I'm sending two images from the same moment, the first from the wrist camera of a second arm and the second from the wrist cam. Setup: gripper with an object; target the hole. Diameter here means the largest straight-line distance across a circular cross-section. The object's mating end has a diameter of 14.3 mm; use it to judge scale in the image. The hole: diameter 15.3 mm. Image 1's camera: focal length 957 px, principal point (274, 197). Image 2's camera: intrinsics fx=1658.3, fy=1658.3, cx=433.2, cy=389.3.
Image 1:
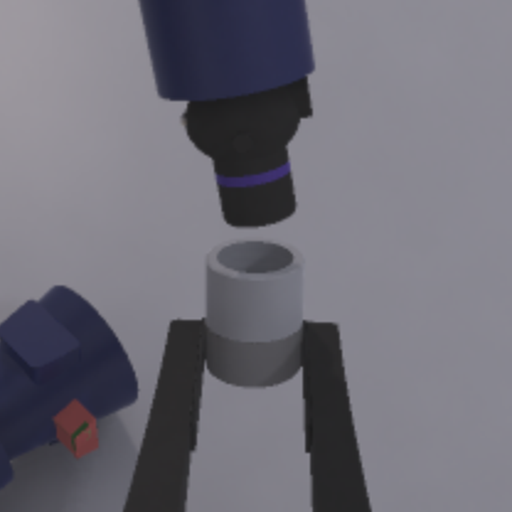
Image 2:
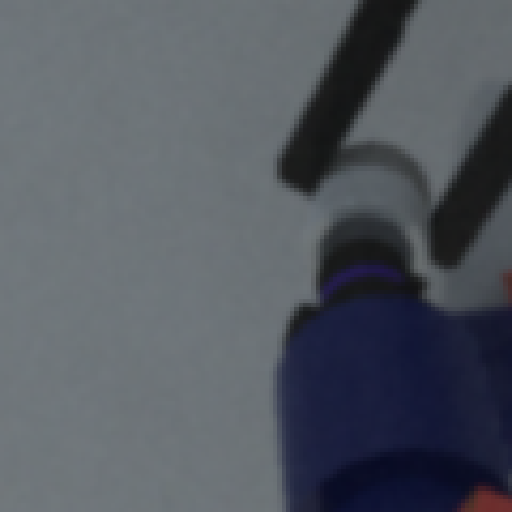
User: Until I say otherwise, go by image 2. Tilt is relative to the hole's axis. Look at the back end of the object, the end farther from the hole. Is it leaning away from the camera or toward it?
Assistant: Away
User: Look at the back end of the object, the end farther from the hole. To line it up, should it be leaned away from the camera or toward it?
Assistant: Toward it
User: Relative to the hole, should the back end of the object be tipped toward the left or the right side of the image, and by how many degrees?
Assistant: Toward the left side, 9 degrees
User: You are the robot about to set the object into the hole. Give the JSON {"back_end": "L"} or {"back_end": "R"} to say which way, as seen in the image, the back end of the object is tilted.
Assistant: {"back_end": "R"}
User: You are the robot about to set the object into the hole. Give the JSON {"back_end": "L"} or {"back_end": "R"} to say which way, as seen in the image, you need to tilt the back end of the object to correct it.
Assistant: {"back_end": "L"}
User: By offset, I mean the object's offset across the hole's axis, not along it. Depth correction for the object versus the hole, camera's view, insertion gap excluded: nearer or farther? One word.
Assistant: farther
